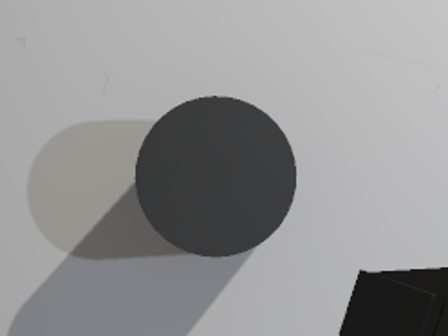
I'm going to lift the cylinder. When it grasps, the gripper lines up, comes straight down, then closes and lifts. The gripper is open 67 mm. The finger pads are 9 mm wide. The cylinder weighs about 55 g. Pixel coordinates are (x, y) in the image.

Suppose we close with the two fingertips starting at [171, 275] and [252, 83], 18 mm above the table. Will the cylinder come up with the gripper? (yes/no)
yes
